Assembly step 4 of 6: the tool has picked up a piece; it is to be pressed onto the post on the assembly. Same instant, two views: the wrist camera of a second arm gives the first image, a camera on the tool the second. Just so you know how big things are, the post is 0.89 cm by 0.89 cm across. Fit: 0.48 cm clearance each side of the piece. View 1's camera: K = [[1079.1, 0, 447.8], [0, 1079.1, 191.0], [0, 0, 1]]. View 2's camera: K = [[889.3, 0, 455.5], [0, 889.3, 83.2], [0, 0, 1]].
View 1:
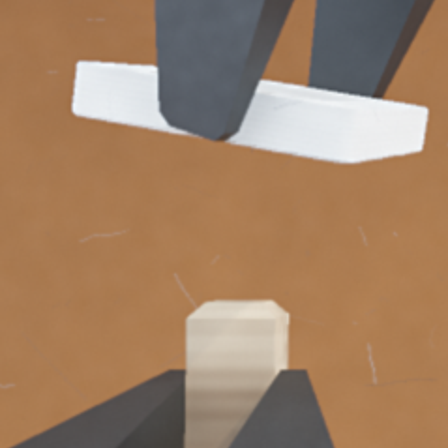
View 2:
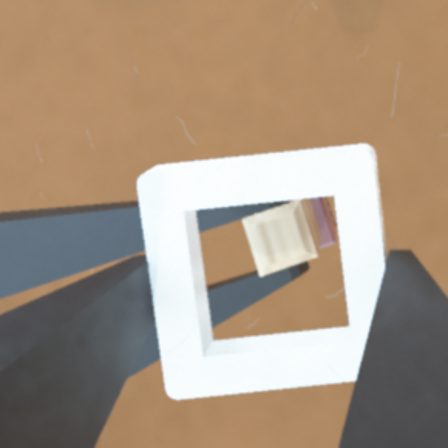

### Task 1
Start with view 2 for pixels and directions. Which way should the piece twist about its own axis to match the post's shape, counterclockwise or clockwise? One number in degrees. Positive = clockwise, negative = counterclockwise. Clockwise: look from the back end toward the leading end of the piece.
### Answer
-12
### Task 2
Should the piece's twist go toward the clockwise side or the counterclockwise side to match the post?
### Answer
counterclockwise
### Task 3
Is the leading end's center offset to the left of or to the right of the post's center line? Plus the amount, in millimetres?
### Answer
Right, 1 mm
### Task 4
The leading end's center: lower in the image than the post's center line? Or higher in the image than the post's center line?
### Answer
Lower
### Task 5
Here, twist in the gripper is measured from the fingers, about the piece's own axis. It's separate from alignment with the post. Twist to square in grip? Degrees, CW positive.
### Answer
+5°
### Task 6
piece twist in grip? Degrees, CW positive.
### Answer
-5°
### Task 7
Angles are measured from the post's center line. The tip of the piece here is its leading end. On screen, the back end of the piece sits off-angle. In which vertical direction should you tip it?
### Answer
Up
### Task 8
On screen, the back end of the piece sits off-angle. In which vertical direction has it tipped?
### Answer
Down
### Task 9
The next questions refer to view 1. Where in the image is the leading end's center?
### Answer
[262, 134]
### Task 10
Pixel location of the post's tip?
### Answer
[239, 301]
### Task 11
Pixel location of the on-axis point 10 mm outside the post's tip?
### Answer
[241, 206]
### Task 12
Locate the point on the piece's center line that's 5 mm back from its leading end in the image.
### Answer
[268, 87]
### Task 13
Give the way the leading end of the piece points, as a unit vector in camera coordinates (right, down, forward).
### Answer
[-0.16, 0.98, 0.11]
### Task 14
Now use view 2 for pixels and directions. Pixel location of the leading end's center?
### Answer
[275, 264]
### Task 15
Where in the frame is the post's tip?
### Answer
[279, 238]
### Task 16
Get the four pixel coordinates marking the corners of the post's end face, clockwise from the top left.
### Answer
[254, 226], [292, 213], [304, 251], [266, 264]
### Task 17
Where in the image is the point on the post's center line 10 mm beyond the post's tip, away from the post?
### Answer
[275, 243]
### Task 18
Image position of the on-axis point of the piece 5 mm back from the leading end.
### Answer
[268, 276]
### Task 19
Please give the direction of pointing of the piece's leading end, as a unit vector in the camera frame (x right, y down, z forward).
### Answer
[-0.01, -0.10, 1.00]
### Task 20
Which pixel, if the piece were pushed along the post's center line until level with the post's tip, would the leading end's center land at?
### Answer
[283, 253]
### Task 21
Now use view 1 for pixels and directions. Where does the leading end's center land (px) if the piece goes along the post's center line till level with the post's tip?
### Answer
[260, 301]
